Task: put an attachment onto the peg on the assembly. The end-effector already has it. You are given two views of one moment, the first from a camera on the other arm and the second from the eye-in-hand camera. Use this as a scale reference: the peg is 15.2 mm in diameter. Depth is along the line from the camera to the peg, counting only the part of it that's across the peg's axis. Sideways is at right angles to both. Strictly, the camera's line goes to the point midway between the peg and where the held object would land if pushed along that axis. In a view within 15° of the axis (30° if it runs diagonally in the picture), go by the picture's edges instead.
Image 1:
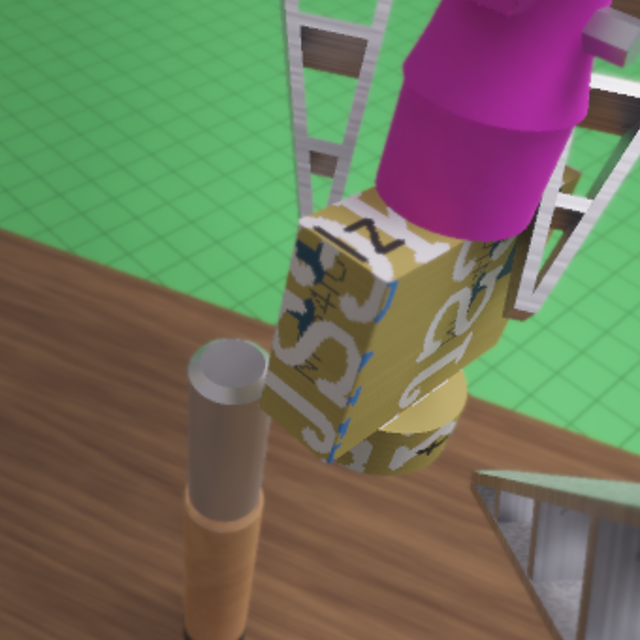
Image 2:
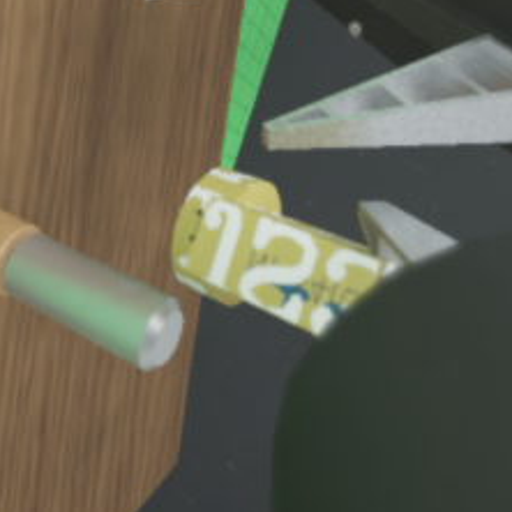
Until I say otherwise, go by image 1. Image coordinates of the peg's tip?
[232, 362]
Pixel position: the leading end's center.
[369, 416]
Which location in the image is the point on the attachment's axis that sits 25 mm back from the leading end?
[417, 289]
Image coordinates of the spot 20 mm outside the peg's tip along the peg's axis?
[239, 273]
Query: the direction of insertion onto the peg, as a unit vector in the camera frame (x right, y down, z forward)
[-0.04, 0.62, 0.79]
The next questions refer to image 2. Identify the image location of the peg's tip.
[168, 338]
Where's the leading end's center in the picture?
[207, 225]
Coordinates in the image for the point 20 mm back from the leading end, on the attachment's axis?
[297, 263]
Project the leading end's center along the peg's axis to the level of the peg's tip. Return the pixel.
[193, 219]
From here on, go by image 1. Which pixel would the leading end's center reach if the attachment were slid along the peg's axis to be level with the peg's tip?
[365, 430]
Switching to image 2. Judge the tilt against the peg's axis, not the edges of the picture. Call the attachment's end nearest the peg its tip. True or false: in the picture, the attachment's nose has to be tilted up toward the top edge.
False
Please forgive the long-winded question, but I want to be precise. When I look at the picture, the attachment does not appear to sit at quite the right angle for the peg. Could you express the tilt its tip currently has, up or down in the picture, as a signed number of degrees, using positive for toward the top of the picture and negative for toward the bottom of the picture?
+2°
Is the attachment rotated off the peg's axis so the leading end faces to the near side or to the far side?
far side
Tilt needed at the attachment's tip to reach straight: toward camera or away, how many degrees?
Toward, 6°
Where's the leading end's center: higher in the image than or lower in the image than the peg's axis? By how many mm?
23.0 mm higher
